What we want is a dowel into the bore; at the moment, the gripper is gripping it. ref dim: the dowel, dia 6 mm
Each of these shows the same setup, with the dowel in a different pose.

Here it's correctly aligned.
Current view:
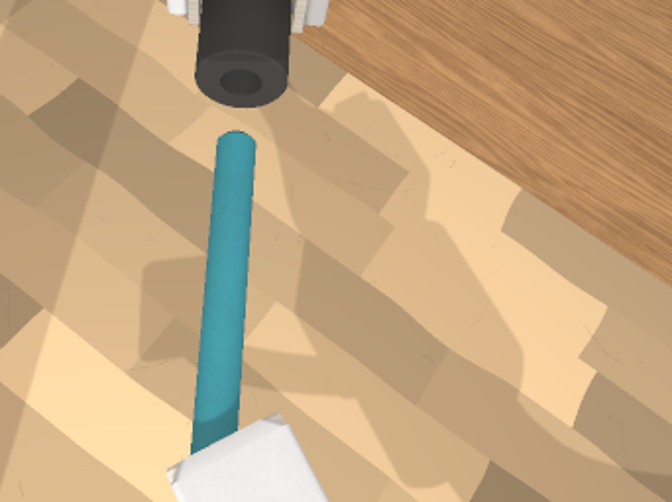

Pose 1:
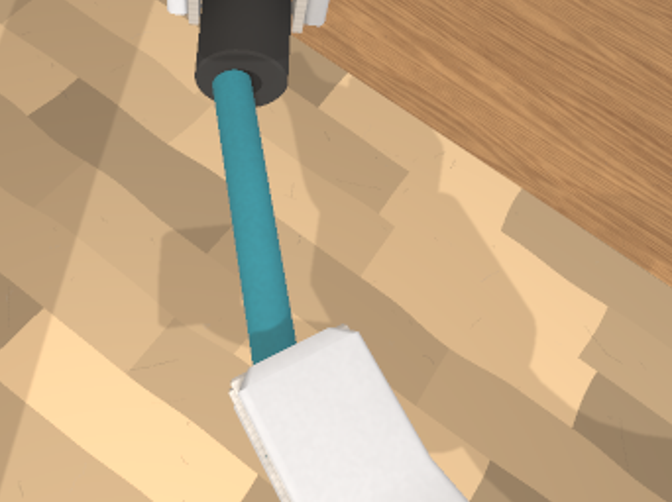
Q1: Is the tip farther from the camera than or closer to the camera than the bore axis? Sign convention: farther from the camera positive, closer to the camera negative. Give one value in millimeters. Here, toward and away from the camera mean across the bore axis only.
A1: -1.5

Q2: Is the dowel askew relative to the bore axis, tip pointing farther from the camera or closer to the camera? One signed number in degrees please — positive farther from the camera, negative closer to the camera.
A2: 5
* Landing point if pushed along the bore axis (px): [231, 76]
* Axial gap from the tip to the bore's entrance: 0.6 mm

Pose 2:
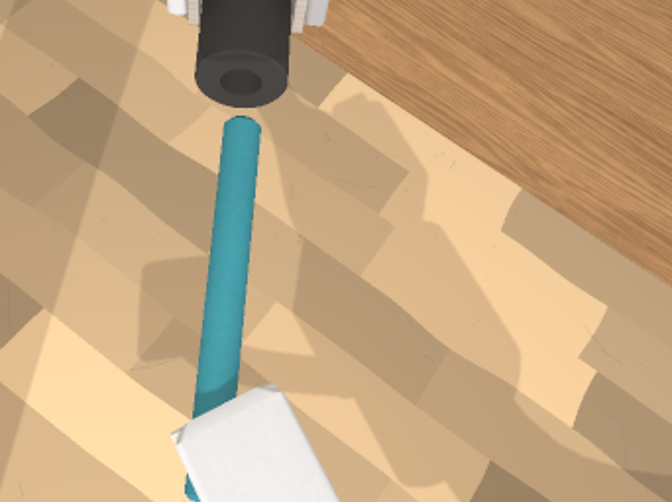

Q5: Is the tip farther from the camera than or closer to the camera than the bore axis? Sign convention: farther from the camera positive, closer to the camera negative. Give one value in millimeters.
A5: 3.0

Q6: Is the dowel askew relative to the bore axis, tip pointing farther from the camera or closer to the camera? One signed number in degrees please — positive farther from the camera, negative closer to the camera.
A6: -4
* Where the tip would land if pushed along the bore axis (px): [244, 94]
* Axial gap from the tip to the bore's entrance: 5.3 mm

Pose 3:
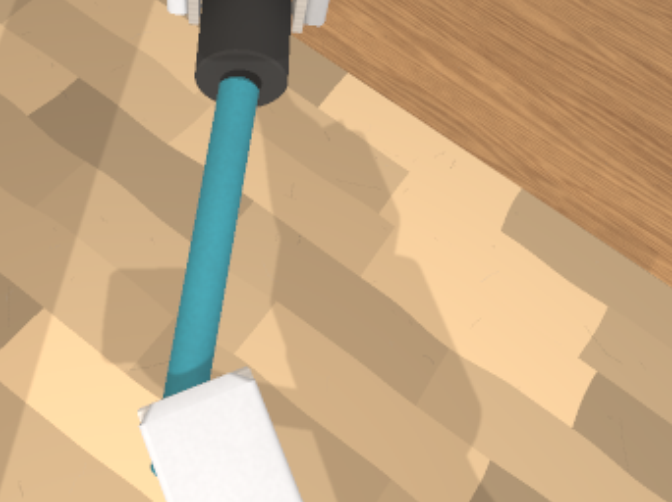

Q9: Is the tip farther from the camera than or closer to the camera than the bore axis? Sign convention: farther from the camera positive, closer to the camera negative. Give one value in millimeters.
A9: -4.4

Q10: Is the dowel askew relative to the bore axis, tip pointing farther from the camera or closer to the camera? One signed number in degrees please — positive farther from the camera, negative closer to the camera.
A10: -9
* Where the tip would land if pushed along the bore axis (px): [241, 64]
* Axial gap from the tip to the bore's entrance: 3.3 mm

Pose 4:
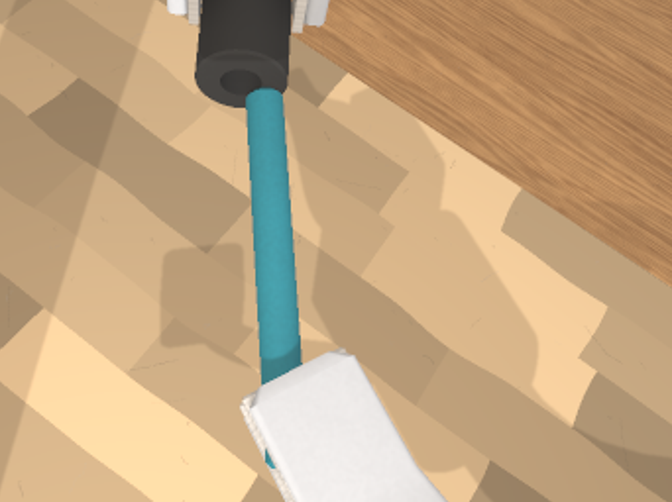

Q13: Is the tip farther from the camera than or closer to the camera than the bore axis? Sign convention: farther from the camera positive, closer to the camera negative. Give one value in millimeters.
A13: 2.1

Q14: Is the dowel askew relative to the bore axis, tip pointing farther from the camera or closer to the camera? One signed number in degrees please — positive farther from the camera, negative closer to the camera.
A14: -3
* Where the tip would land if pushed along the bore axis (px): [264, 92]
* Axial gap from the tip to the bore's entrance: 0.4 mm

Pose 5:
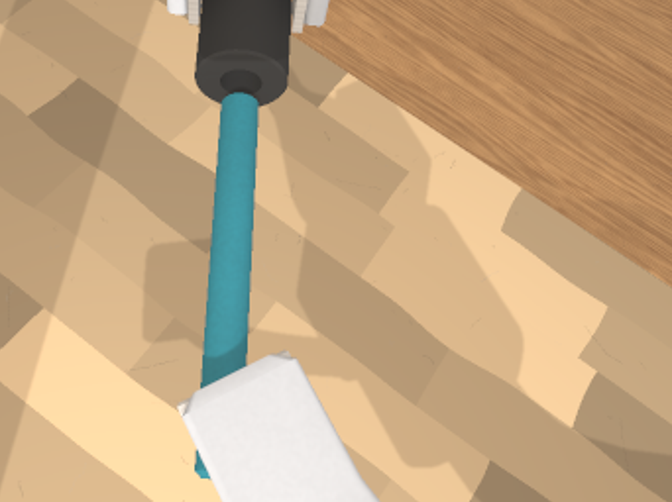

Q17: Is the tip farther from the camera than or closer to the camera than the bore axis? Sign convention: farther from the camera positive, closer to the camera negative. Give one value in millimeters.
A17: 1.8

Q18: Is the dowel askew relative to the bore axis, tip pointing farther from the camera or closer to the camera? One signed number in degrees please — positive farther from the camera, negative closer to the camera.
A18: 3
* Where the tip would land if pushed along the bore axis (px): [241, 89]
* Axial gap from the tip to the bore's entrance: 2.1 mm

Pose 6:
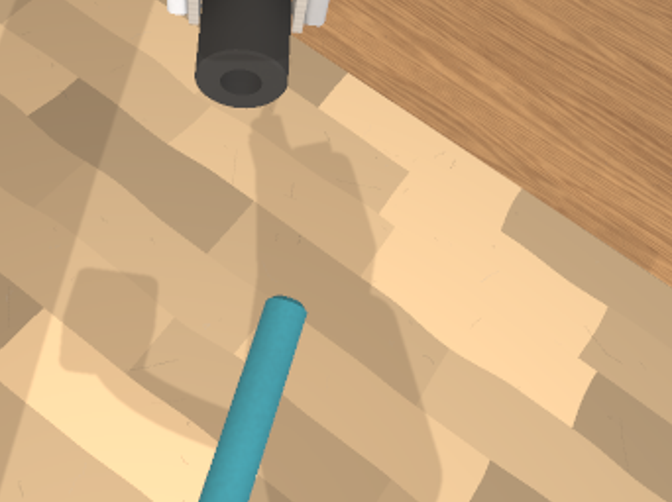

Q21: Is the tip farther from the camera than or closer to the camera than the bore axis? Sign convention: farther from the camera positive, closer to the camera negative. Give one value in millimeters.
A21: -0.2

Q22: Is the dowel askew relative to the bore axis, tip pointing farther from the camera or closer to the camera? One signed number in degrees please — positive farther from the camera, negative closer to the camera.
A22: 2
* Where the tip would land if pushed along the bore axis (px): [297, 84]
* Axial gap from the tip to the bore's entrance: 35.7 mm

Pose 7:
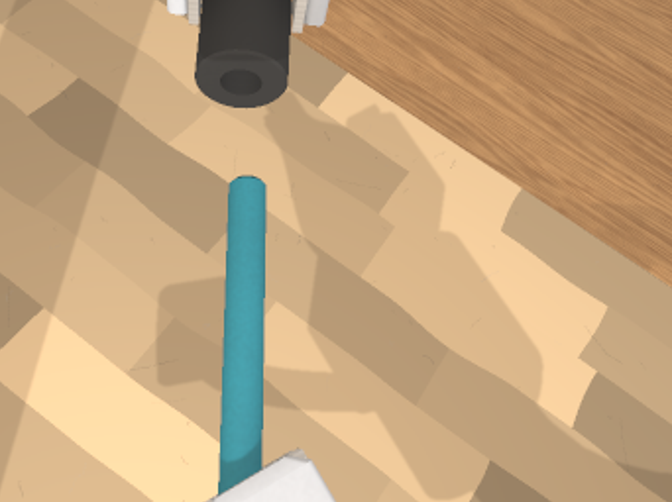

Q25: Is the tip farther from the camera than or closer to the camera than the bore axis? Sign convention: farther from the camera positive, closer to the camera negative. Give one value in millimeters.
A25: 5.7

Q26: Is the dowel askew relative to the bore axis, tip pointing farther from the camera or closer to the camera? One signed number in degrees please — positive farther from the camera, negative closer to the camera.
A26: -1
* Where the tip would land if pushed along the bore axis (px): [252, 104]
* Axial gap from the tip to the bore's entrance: 14.3 mm
